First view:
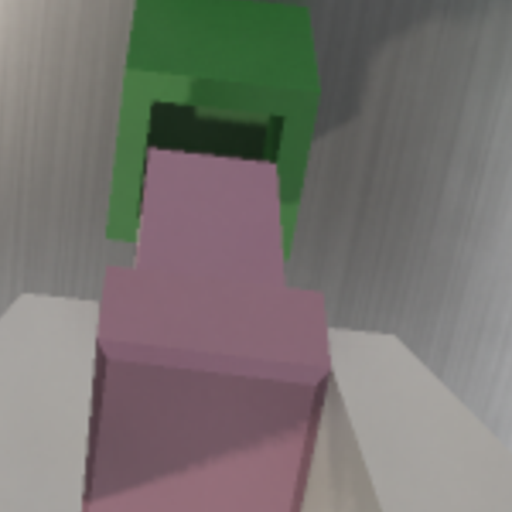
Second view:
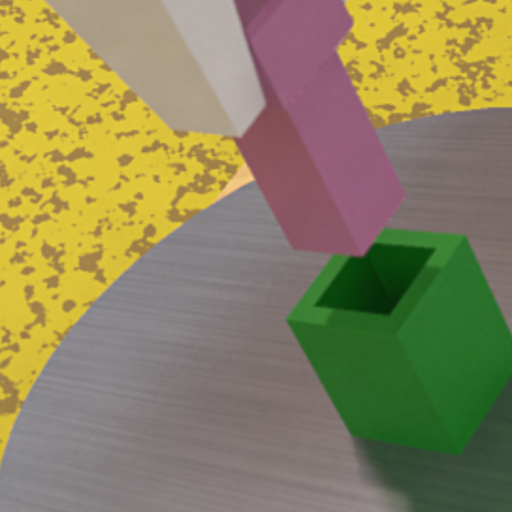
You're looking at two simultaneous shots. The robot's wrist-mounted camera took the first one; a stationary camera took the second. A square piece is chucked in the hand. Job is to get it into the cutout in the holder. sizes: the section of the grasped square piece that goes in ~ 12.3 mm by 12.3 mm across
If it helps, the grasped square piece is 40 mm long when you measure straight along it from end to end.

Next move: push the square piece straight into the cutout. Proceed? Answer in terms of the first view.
Yes. It's lined up and straight, so slide it straight in.
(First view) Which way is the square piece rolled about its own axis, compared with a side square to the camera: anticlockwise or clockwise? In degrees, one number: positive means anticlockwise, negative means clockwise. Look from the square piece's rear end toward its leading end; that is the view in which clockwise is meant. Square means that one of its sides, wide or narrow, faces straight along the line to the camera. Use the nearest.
-6
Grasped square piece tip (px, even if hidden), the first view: (204, 208)
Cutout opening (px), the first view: (209, 168)
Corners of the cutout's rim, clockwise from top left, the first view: (151, 100), (285, 116), (264, 233), (136, 217)
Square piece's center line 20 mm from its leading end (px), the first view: (201, 315)
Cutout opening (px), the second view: (374, 277)
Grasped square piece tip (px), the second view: (351, 227)
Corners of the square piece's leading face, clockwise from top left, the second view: (341, 199), (401, 203), (362, 256), (302, 250)
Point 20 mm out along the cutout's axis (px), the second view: (319, 170)
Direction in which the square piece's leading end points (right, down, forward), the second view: [0.42, 0.70, 0.57]
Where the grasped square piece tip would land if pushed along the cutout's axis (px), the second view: (376, 275)
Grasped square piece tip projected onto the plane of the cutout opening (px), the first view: (205, 166)
